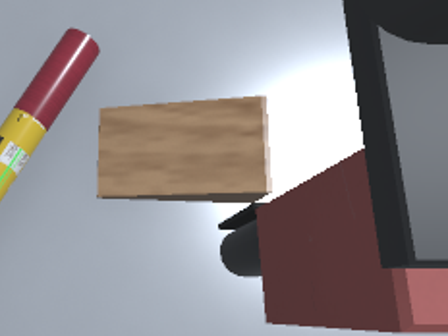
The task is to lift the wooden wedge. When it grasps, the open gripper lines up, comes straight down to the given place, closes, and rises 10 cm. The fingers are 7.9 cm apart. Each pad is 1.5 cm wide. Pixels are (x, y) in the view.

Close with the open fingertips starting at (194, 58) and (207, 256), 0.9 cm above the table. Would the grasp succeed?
Yes.
